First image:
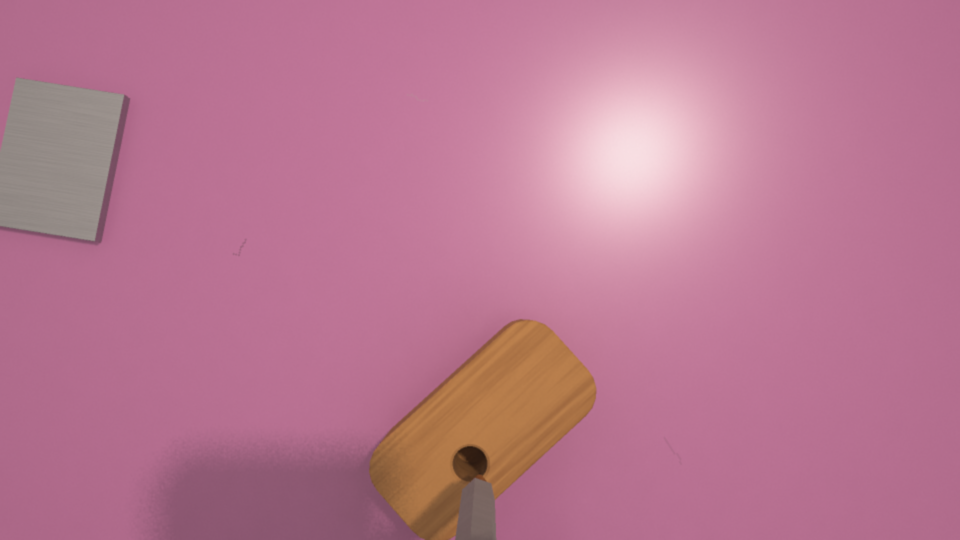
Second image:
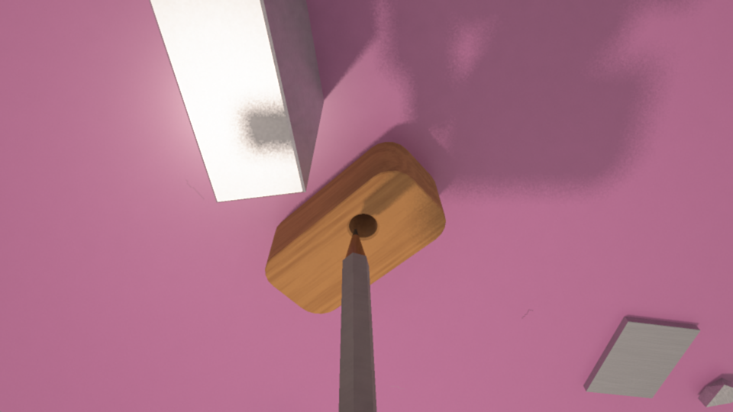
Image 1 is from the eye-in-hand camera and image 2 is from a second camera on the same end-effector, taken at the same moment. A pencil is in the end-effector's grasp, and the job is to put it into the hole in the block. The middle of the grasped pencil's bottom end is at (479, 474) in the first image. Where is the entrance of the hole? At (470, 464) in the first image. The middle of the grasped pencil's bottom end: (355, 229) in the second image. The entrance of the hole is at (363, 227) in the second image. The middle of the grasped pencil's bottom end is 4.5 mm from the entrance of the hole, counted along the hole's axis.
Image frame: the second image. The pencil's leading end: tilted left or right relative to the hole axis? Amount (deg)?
1° left

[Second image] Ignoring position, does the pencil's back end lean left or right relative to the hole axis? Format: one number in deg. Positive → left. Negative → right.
-1

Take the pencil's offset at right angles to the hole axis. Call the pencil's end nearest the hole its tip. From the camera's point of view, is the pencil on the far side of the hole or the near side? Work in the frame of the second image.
The near side

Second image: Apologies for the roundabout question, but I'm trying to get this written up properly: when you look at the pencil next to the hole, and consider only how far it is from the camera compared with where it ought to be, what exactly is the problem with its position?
It's too close to the camera
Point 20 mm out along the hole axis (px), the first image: (469, 483)
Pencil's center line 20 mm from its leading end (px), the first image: (478, 496)
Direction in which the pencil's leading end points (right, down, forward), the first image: [0.01, 0.06, 1.00]
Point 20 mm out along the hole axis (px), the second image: (363, 261)
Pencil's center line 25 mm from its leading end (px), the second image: (356, 275)
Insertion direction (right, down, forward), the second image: [-0.01, -0.51, 0.86]
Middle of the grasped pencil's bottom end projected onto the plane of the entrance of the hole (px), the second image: (355, 222)
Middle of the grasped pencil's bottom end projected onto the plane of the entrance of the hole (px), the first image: (479, 470)

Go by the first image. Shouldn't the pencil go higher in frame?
Yes

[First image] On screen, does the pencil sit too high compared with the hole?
No
